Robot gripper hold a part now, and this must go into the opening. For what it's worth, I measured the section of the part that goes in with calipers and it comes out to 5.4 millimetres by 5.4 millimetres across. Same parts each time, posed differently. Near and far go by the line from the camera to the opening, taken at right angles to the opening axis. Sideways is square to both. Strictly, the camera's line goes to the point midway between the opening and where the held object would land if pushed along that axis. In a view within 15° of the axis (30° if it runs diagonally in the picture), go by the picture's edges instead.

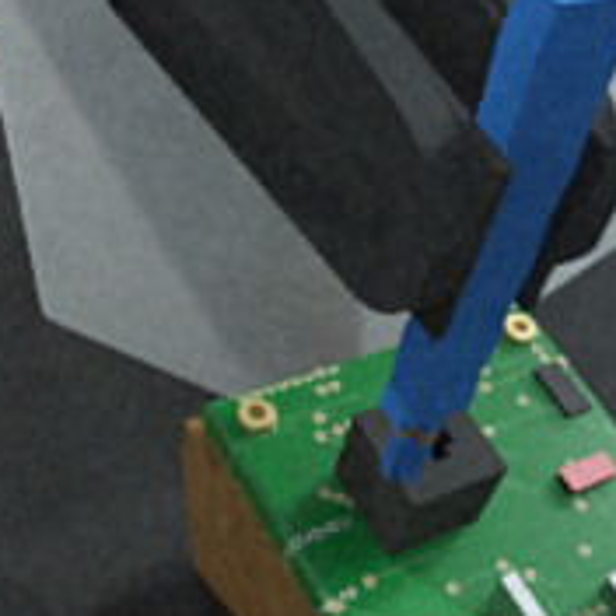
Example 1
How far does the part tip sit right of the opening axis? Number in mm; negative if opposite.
-2
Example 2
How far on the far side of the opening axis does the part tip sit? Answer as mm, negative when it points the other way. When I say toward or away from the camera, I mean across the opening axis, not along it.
-7
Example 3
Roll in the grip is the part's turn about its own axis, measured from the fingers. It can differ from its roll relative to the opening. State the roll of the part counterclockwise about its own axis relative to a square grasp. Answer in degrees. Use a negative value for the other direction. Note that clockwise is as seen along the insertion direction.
0
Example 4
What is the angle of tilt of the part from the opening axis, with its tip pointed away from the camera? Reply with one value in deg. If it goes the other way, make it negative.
-1

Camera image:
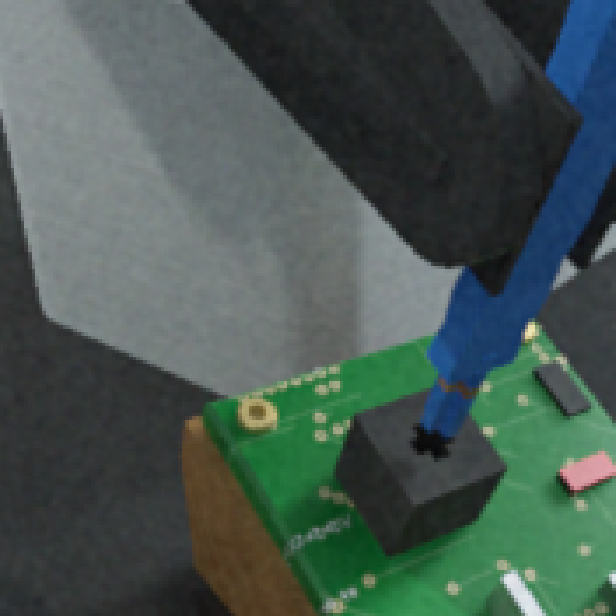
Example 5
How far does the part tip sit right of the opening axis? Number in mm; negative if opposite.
0
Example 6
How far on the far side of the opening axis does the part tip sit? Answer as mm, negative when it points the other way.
0
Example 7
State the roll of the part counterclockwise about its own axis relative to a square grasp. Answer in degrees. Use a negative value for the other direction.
0
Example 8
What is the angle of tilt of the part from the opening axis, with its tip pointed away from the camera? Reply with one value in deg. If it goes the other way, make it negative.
0

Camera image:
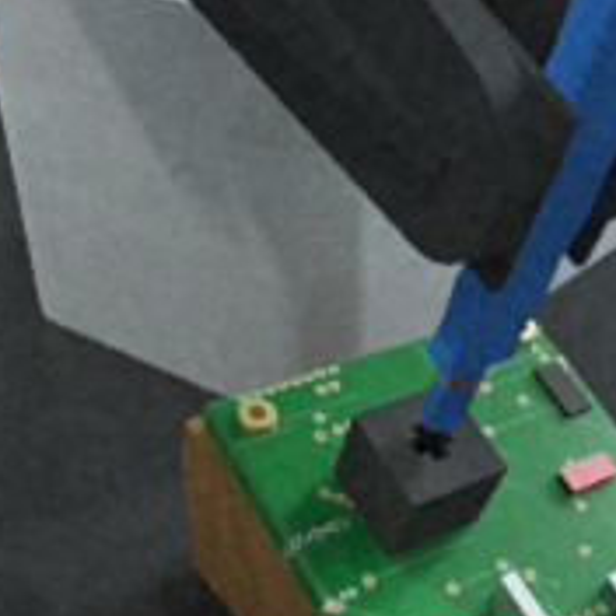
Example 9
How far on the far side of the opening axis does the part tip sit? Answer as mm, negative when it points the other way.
2
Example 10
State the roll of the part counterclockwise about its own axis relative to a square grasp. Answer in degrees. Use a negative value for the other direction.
0
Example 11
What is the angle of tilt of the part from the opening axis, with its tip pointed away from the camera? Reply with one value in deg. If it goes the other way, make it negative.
0

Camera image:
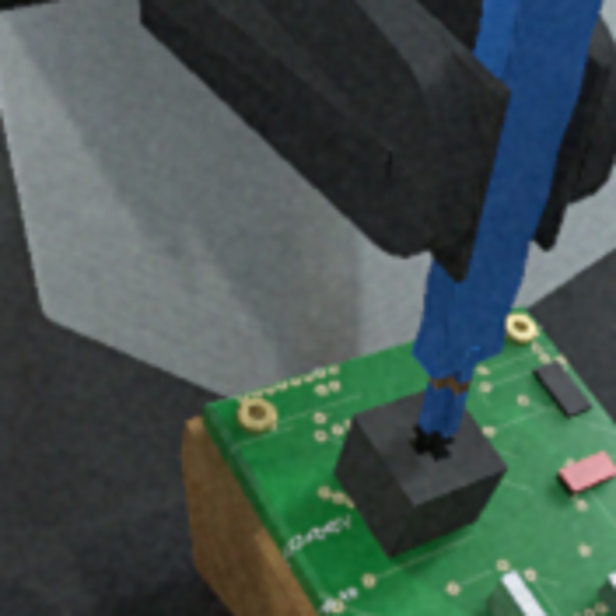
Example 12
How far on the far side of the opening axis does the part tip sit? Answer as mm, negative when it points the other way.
1
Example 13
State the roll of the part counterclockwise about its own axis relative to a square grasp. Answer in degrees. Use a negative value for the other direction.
0
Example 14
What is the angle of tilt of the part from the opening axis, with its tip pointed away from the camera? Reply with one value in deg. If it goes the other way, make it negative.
-1

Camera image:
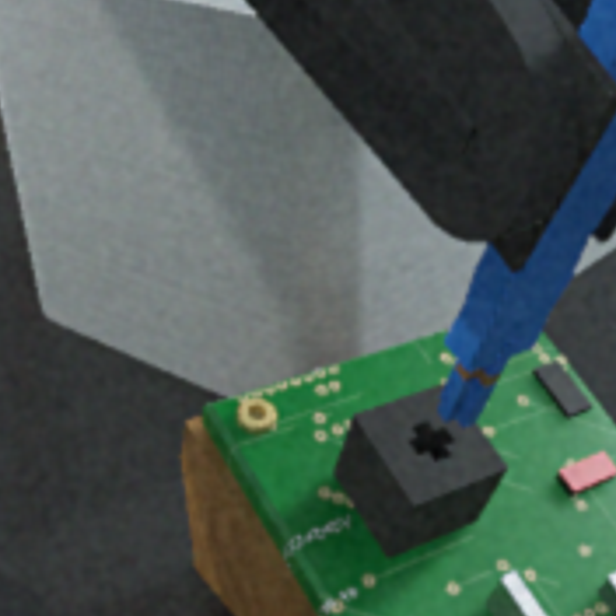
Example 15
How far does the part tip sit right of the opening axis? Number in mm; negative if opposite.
1
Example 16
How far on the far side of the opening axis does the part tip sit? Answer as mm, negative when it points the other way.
-1
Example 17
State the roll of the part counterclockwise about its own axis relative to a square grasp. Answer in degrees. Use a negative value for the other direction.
0
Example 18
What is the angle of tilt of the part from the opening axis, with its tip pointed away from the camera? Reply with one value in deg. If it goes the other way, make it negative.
0

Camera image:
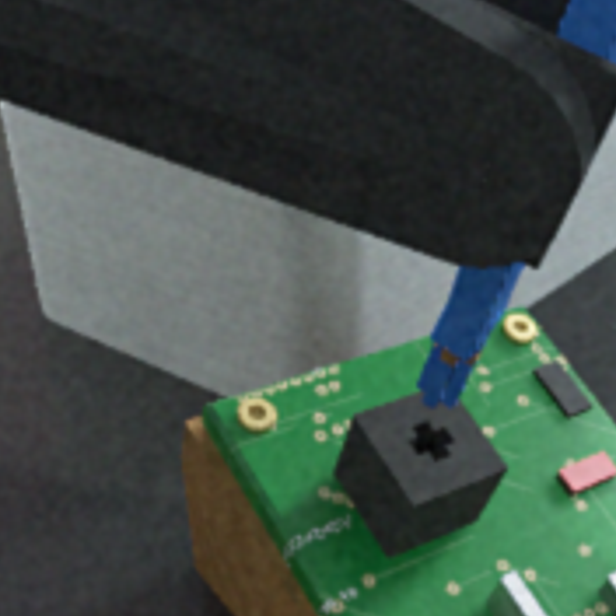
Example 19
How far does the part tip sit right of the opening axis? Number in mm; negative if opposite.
-2
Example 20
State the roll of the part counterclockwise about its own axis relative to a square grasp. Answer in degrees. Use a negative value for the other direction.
-8
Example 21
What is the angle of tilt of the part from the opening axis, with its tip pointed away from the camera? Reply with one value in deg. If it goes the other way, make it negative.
0

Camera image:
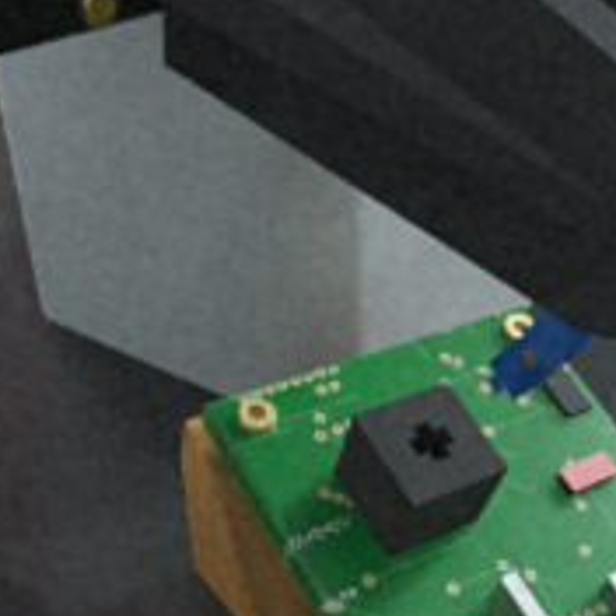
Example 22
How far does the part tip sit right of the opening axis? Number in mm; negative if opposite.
5
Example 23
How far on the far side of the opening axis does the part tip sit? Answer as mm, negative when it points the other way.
-3
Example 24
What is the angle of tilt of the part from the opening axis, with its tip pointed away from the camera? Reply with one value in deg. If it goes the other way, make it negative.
10
